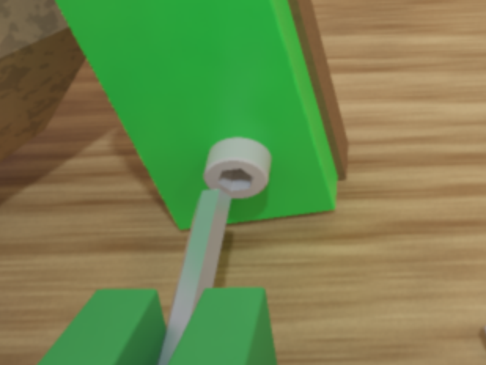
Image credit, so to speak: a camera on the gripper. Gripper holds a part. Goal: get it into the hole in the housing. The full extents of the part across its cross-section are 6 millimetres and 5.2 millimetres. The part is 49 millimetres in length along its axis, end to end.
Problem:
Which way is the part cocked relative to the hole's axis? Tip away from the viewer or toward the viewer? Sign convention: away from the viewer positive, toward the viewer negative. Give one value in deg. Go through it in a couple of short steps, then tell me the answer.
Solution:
If it were straight, the part would be seen about 52° from end-on
It's seen about 52° from end-on
Its rear end leans 52 - 52 = 0°
Answer: 0
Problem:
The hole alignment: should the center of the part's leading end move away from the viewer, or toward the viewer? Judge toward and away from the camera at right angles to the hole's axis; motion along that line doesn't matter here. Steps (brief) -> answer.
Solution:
Tip at (214, 197), hole at (235, 179)
Gap along the axis ≈ 3.2 mm
Pushed straight in, it lands at (218, 183)
Its miss has a component of 5.7 px away from the viewer
Scale that way ≈ 3.49 px/mm
Offset = 5.7 / 3.49 = 1.6 mm
Answer: toward
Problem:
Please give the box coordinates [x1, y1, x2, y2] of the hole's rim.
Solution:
[217, 168, 253, 190]
